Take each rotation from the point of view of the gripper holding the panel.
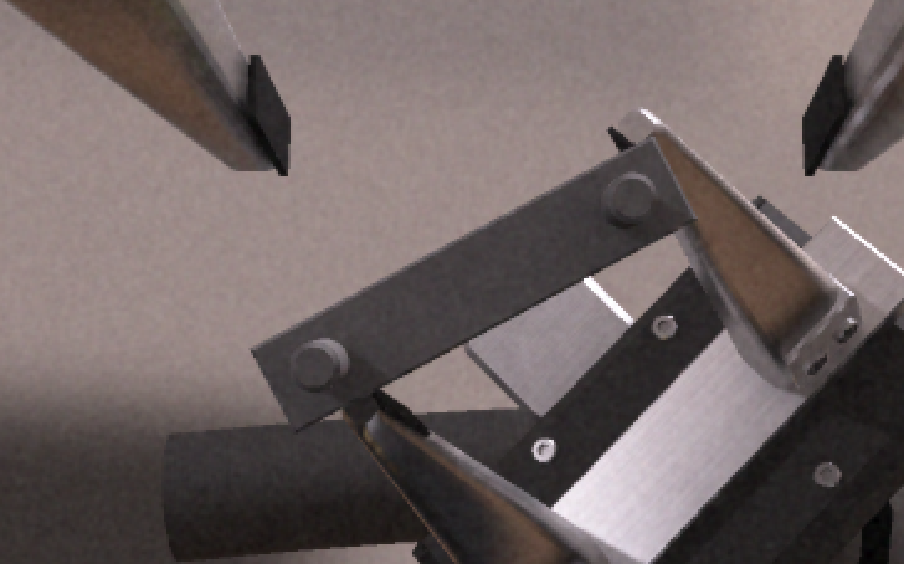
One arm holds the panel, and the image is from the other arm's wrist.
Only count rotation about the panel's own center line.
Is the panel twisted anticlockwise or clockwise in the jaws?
Anticlockwise
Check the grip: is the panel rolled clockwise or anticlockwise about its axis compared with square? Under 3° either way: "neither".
Anticlockwise
